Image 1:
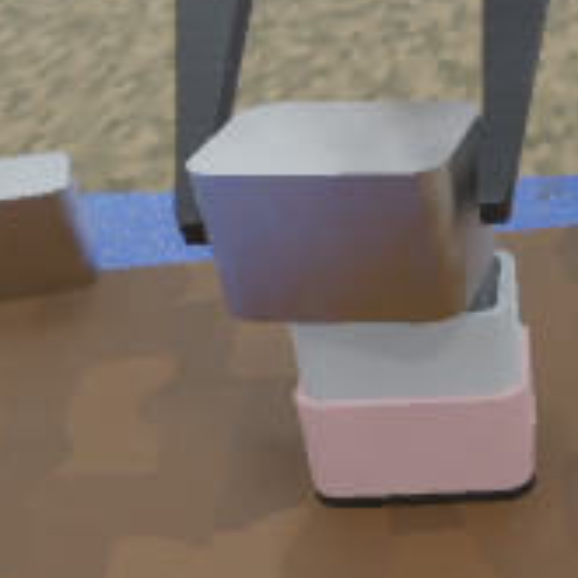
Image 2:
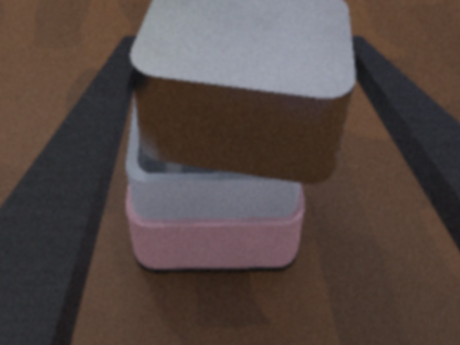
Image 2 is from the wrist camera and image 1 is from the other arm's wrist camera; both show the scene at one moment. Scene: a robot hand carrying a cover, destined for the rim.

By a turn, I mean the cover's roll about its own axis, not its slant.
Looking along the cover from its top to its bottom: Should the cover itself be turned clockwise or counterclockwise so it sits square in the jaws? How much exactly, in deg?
counterclockwise, 10°
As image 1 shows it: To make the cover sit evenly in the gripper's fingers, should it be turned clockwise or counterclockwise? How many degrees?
counterclockwise, 10°
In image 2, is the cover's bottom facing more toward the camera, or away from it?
away
